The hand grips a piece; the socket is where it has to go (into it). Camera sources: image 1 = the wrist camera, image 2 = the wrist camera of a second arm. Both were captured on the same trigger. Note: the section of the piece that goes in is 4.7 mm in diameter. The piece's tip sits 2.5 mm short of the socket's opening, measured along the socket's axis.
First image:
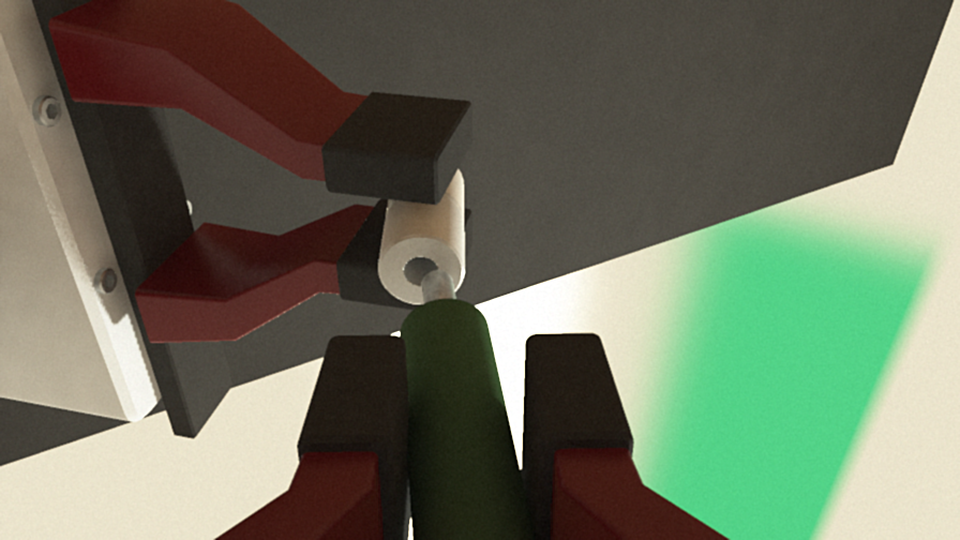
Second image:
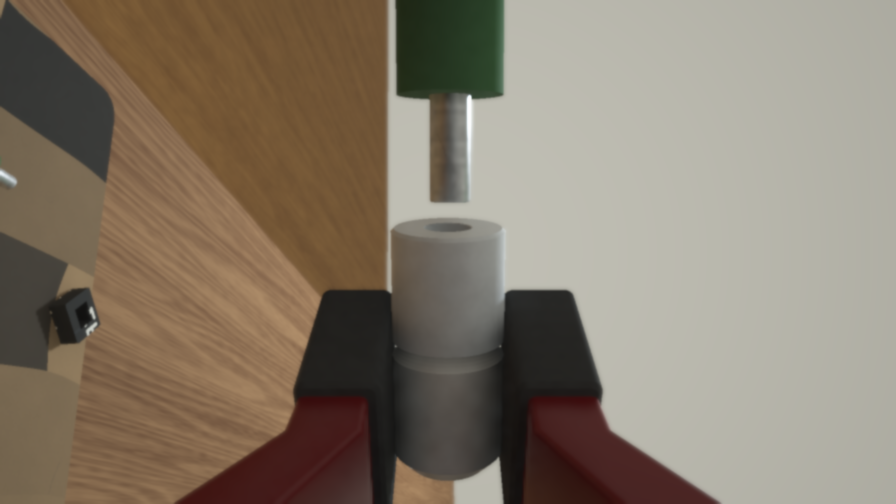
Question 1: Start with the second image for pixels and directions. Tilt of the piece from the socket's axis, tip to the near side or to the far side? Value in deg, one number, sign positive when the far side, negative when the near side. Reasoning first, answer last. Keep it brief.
If it were straight, the piece would be seen about 81° from end-on
It's seen about 87° from end-on
Its back end leans 87 - 81 = 6° to the far side, so its tip points to the near side
So: -6
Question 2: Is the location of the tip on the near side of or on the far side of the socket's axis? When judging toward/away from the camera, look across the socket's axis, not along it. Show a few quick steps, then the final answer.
The second image: tip at [449, 202], socket at [448, 227]
The first image: tip at [437, 282], socket at [421, 271]
Let g be the gap along the axis, d the offset away from the second image's camera, and s the offset to the right in the second image
s ≈ 0.2 mm
In the second image it looks 2.9 mm out along the axis: 0.98 g + 0.19 d = 2.9
In the first image it looks 2.5 mm across the axis (right is positive): 1.0 d + 0.1 s = 2.5
Solving: g = 2.5 mm, d = 2.5 mm
So: far side
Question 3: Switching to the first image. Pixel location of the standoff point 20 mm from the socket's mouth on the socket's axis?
[414, 359]
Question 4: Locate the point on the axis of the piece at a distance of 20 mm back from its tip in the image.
[450, 372]
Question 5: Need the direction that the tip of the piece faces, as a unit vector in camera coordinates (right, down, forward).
[-0.13, -0.57, 0.81]
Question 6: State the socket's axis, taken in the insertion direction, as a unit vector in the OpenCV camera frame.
[-0.02, -0.57, 0.82]
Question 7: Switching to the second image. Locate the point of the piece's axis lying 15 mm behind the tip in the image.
[449, 70]
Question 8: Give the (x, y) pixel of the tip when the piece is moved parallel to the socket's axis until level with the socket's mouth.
[449, 223]
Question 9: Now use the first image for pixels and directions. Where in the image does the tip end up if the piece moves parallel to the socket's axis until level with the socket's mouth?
[437, 272]
